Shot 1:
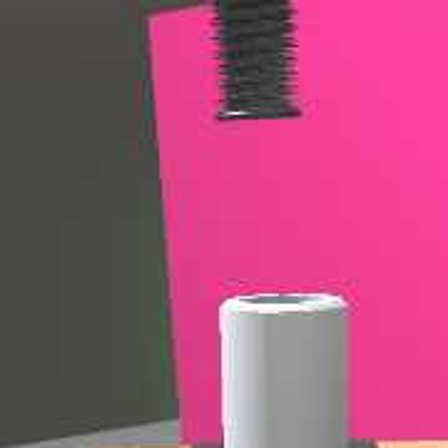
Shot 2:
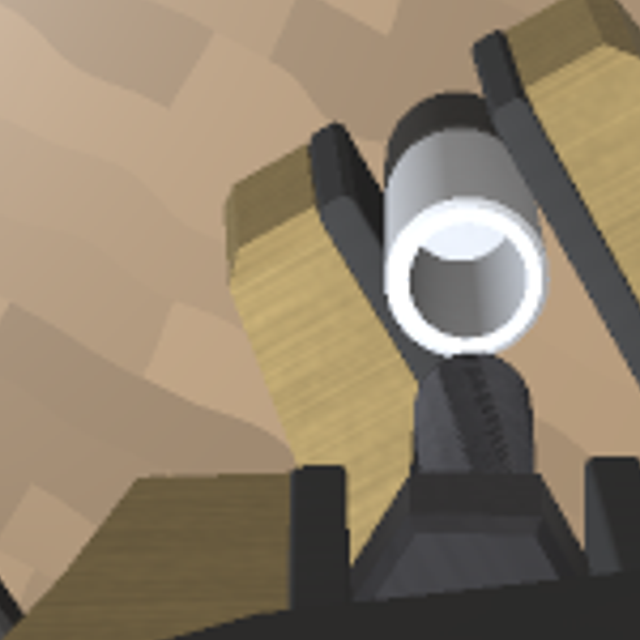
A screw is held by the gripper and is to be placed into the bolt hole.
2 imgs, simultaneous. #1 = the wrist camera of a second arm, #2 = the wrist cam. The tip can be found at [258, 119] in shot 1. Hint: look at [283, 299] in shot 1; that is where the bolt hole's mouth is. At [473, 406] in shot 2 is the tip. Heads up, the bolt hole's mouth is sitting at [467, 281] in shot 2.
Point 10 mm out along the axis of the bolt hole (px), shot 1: [281, 147]
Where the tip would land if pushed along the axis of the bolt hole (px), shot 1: [262, 303]
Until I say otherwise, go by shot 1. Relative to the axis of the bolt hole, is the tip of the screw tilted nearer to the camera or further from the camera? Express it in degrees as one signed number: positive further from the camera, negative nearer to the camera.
0
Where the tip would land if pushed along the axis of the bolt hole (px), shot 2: [466, 339]
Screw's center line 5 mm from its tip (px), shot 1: [254, 38]
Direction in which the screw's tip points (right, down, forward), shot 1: [0.05, 0.96, 0.26]
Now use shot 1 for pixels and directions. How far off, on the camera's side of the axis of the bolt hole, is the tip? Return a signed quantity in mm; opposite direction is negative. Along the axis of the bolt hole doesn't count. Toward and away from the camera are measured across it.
2.8
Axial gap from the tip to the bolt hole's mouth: 11.8 mm
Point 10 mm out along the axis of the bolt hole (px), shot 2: [472, 333]
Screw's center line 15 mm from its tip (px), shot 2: [472, 511]
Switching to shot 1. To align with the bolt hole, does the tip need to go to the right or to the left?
Right
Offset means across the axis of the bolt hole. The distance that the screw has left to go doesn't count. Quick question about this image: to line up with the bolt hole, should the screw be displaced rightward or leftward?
It should be displaced rightward.
